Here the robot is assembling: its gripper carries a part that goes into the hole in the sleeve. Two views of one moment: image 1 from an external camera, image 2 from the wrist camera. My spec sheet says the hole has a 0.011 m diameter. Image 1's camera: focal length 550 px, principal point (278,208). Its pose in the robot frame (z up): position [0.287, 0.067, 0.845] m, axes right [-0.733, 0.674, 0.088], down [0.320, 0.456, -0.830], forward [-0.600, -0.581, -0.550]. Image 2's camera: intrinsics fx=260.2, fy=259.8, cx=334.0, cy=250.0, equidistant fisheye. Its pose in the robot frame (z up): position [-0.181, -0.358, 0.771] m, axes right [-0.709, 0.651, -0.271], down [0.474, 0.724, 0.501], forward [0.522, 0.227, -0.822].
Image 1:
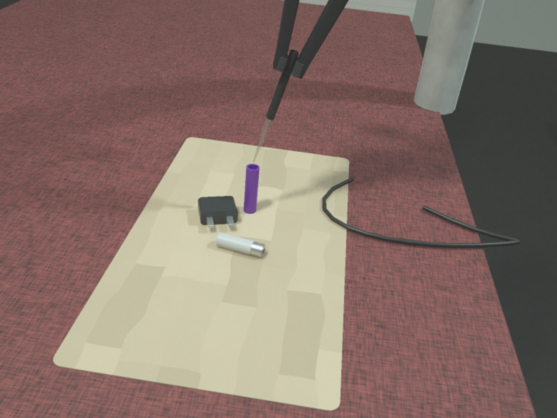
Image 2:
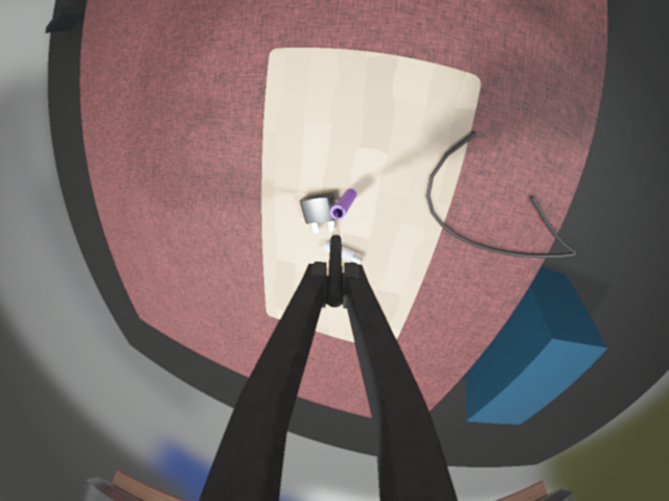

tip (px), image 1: (253,162)
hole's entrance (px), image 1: (252,167)
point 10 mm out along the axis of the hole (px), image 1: (253,159)
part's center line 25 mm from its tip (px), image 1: (260,142)
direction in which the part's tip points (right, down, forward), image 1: [-0.34, 0.81, 0.47]
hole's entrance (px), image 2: (337,213)
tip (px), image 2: (336,214)
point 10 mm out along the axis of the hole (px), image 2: (335,217)
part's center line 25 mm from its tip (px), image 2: (336,224)
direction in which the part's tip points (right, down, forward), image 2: [0.01, -0.47, 0.88]
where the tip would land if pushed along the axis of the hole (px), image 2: (337,212)
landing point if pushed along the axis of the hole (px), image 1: (253,166)
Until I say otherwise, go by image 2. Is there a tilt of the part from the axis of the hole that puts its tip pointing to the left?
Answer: yes
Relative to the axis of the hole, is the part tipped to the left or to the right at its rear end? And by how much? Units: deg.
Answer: right, 15 degrees
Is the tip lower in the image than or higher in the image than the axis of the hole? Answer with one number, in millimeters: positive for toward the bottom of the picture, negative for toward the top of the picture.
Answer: -1
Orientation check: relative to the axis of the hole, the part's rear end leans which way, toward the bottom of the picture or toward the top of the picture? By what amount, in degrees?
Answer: up, 3 degrees
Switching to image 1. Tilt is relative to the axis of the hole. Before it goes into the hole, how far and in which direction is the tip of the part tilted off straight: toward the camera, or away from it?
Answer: 3° toward the camera
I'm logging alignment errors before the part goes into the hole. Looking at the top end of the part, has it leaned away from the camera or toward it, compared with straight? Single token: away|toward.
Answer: away
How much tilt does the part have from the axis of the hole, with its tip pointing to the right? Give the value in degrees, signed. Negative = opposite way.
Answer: -15
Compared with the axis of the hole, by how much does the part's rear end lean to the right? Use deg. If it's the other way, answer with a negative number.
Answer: 15
